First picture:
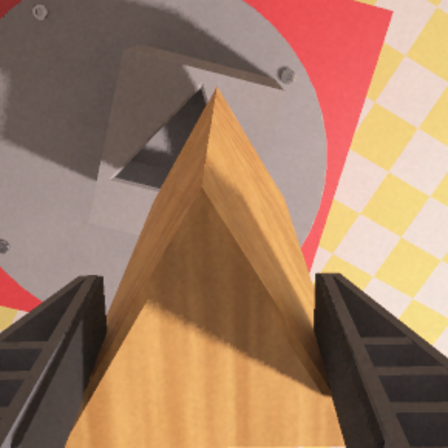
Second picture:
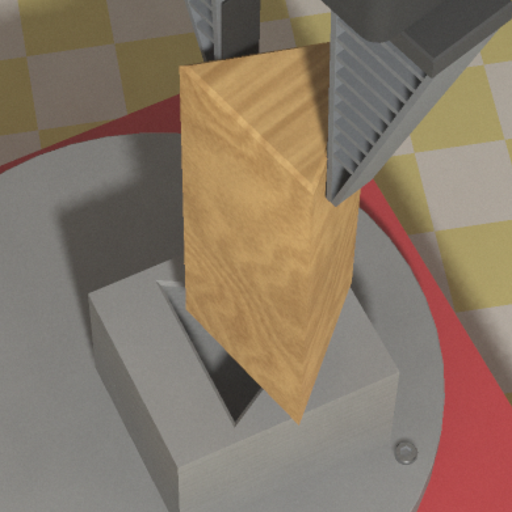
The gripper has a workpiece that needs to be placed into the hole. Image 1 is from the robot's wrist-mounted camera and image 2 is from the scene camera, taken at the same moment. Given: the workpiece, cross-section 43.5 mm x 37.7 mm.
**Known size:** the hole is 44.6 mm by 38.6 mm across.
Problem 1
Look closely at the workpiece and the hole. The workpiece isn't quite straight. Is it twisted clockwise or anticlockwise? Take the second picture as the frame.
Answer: anticlockwise

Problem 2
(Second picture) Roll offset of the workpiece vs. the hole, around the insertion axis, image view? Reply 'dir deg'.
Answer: ccw 15

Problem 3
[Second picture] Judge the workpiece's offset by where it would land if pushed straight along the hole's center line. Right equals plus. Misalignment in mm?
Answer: 10 mm

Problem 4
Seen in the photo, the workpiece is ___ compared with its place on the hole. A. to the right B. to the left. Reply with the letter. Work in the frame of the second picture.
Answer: A

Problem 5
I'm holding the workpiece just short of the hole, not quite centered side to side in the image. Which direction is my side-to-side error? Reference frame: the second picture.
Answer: Rightward.

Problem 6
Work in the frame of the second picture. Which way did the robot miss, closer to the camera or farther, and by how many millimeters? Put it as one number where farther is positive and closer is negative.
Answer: -8 mm
